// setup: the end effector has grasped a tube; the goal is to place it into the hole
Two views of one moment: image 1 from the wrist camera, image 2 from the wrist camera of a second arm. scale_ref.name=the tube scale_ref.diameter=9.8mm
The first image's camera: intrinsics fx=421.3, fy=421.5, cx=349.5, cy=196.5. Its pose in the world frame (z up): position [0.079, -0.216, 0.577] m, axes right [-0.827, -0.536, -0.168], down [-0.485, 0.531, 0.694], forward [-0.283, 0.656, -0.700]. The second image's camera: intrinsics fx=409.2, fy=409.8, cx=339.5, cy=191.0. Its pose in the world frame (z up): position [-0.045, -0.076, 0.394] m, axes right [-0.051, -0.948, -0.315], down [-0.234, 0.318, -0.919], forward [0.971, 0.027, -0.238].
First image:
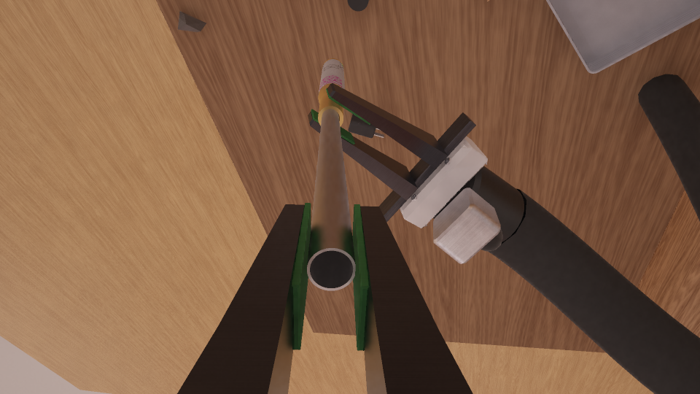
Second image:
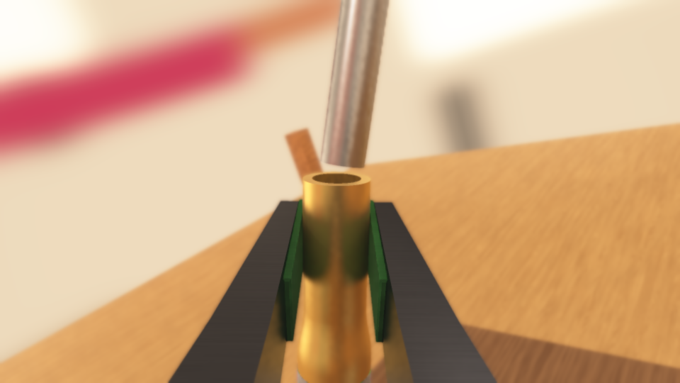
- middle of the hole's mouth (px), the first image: (330, 118)
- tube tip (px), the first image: (330, 117)
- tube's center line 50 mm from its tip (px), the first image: (330, 137)
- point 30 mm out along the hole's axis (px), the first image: (329, 137)
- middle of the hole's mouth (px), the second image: (336, 178)
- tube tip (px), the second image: (342, 164)
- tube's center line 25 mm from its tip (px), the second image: (359, 44)
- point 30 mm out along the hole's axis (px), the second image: (338, 29)
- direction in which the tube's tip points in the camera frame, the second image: [-0.14, 0.98, 0.17]
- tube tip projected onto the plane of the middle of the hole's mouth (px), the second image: (342, 177)
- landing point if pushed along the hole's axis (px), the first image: (330, 115)
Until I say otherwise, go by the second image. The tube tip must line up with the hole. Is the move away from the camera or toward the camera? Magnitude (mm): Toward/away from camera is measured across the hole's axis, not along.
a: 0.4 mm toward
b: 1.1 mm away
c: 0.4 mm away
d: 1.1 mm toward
d
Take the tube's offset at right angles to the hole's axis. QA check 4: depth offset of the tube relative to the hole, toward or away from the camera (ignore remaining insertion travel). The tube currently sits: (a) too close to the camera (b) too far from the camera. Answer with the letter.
b
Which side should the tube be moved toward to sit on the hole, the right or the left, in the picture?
left
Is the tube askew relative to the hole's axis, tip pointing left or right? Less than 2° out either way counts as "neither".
left
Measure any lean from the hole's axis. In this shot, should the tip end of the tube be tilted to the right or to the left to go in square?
It should be tilted to the right.
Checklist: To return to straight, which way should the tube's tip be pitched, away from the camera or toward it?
The tip should be pitched 4° away from the camera.
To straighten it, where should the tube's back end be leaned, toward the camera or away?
It should be leaned toward the camera.
